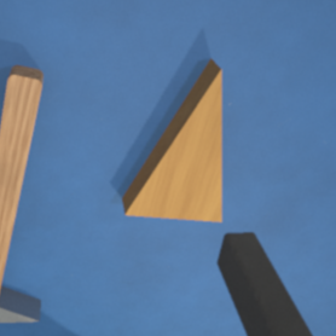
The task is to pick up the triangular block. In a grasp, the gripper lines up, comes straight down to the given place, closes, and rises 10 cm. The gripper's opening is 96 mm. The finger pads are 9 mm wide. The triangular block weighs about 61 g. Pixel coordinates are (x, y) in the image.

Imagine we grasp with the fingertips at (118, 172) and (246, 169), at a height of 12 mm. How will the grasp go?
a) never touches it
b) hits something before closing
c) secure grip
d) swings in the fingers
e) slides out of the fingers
c
